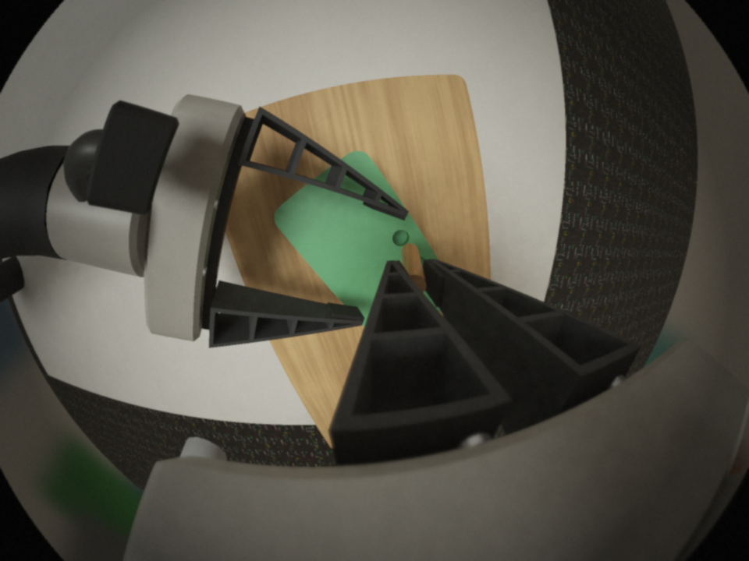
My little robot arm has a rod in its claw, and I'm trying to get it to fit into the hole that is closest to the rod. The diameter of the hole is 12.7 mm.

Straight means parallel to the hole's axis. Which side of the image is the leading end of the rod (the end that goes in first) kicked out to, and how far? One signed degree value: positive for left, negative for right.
-12°
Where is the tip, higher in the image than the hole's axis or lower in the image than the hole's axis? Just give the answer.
lower
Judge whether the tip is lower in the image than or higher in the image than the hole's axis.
lower
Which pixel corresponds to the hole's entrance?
(400, 238)
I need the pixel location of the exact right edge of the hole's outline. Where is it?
(409, 238)
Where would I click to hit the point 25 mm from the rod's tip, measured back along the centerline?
(411, 263)
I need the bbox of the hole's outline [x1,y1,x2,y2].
[392, 229, 409, 246]
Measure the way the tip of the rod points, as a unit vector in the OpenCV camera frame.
[0.09, -0.39, 0.92]
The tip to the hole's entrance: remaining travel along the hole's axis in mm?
24.0 mm
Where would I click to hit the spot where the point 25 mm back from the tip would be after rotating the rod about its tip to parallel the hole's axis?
(420, 263)
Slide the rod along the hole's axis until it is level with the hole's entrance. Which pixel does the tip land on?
(401, 242)
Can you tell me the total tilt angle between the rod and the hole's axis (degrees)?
12 degrees
